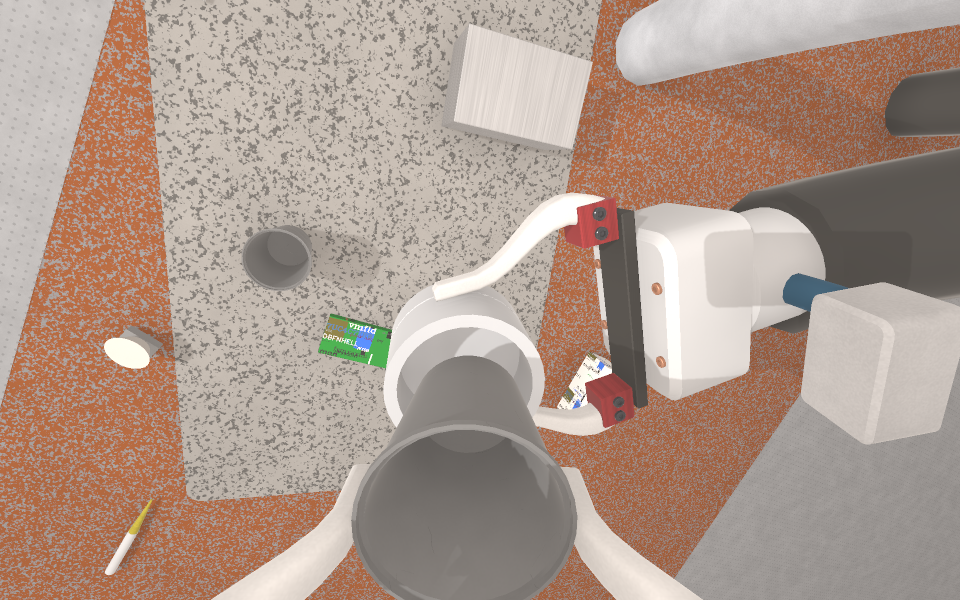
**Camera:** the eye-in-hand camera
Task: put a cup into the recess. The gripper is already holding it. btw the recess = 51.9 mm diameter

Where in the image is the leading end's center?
(468, 405)
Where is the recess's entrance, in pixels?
(466, 389)
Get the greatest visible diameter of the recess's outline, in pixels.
137 px
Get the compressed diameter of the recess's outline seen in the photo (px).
116 px
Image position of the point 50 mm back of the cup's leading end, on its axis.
(465, 500)
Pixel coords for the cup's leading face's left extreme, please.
(415, 414)
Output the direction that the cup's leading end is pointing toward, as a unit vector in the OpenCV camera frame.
[-0.02, -0.22, 0.98]
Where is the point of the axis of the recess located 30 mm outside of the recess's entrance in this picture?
(475, 442)
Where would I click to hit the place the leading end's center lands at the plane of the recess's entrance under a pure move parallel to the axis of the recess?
(466, 396)
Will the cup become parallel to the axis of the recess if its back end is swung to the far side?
yes
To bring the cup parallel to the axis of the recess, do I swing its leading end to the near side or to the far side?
near side
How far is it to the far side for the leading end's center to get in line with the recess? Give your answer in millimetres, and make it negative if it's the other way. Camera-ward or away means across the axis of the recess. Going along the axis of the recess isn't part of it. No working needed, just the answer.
-2.9
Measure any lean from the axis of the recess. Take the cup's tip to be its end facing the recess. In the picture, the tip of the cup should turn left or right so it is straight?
left
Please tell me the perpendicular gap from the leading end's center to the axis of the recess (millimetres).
2.9 mm
